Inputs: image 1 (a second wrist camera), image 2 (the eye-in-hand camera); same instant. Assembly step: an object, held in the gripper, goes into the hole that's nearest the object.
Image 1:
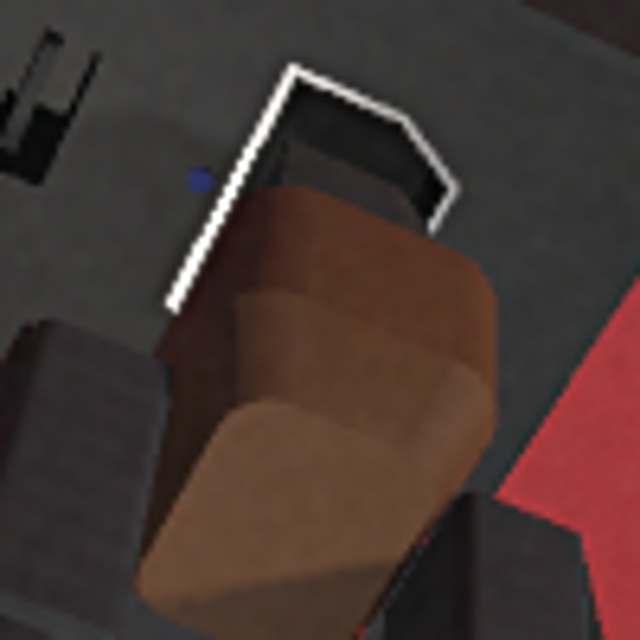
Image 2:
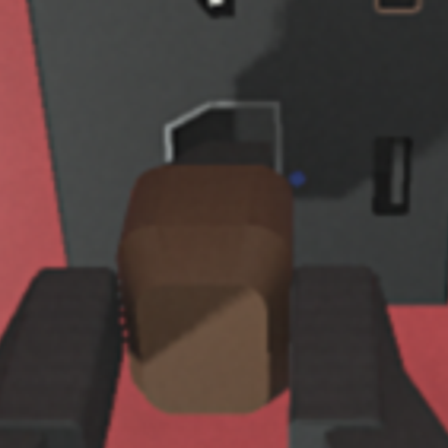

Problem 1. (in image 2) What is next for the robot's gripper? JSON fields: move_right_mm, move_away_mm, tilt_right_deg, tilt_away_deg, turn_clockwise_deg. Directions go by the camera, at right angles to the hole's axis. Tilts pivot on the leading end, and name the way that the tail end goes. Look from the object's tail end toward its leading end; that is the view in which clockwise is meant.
{"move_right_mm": 0.1, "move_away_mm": 0.0, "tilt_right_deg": 0, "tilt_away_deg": 0, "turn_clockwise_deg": 0}

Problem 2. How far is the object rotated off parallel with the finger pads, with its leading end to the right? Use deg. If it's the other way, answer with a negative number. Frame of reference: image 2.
0
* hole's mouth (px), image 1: (320, 230)
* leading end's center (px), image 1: (313, 294)
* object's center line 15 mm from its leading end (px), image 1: (299, 414)
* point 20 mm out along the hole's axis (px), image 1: (302, 378)
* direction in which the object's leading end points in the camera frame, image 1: [0.01, -0.56, 0.83]
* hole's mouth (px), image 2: (225, 178)
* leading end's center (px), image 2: (220, 214)
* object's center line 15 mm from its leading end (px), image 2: (212, 281)
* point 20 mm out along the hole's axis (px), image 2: (215, 262)
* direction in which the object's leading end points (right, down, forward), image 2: [0.01, -0.56, 0.83]
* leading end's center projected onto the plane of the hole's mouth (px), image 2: (224, 178)
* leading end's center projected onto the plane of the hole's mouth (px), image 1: (321, 230)
